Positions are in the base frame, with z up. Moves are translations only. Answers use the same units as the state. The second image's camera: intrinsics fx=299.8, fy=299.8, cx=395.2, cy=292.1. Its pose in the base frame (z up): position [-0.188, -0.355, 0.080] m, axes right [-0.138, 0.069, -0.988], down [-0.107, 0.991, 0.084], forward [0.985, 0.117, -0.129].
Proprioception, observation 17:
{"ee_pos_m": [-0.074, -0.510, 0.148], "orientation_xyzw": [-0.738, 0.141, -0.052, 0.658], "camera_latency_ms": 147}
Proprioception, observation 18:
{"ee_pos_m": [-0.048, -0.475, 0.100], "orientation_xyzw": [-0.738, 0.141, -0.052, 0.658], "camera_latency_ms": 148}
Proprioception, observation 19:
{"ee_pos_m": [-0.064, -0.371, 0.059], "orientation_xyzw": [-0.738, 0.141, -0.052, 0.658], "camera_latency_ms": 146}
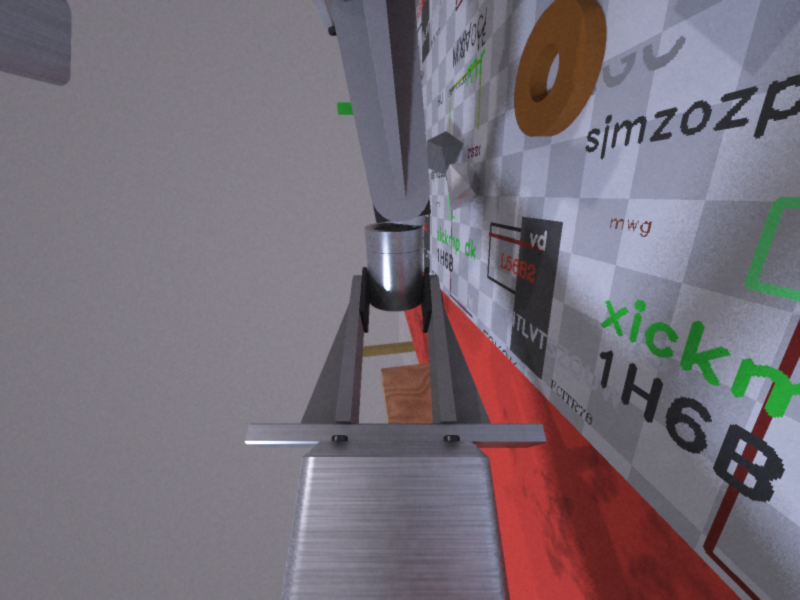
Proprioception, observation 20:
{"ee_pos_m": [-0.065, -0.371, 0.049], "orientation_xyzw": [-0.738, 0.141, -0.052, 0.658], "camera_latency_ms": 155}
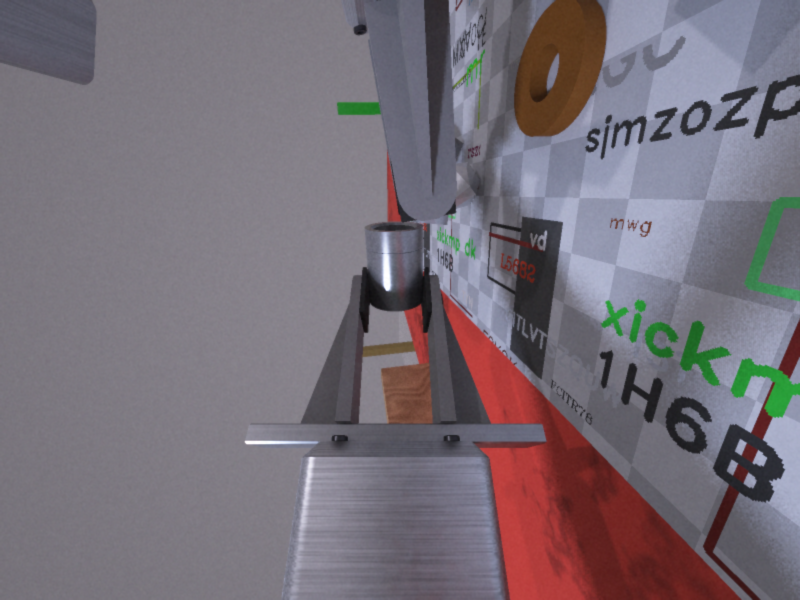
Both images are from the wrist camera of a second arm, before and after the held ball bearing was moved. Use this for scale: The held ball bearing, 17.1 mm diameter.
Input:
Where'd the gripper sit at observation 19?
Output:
[-0.064, -0.371, 0.059]
